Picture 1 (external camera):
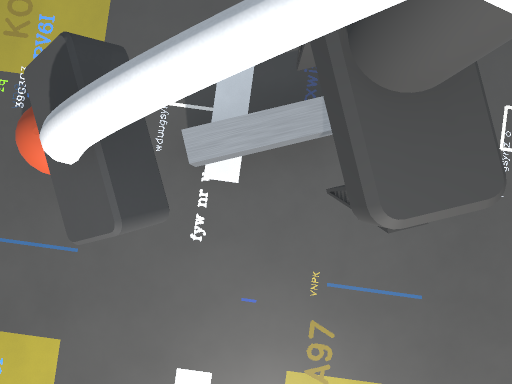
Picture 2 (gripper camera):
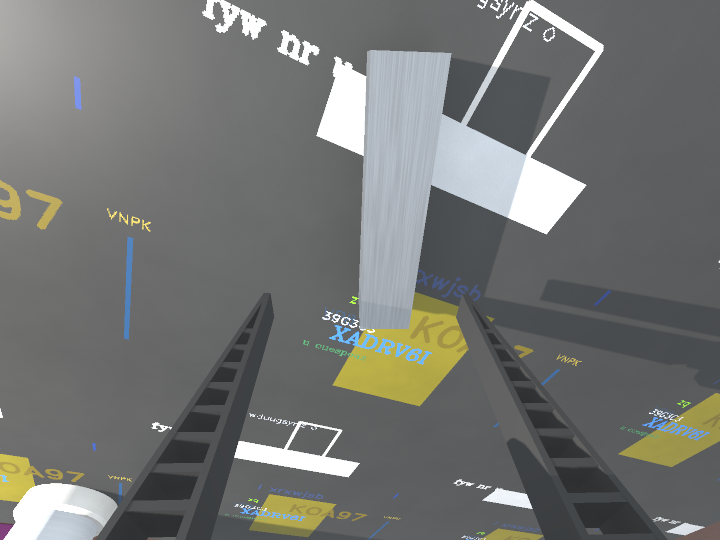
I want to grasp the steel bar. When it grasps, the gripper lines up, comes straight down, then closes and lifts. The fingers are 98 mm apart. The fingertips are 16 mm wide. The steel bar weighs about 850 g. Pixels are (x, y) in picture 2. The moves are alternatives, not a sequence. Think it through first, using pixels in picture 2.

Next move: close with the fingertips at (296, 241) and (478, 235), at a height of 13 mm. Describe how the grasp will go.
Way in: clear.
The fingers overlap it by 16 mm from their tips.
Width at the pads: 29 mm
Once gripped, the pads press on it head-on.
Weight: about 850 g
Center of mass: (391, 212), 16 mm horizontally from the middle of where it's gripped
The pads can hold that.
Answer: It's held firmly, and lifts cleanly.

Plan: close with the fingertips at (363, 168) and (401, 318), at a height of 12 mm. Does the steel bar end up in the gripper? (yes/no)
Way in: a finger hits the steel bar at (381, 168).
Answer: no

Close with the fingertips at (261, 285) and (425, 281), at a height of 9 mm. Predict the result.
Way in: clear.
The fingers overlap it by 20 mm from their tips.
Width at the pads: 33 mm
Once gripped, the pads press on it about 15° from head-on.
Weight: about 850 g
Center of mass: (391, 212), 48 mm horizontally from the middle of where it's gripped
That's more twist than the pads can resist.
Answer: It swings in the fingers, since they grip too far from its center of mass.
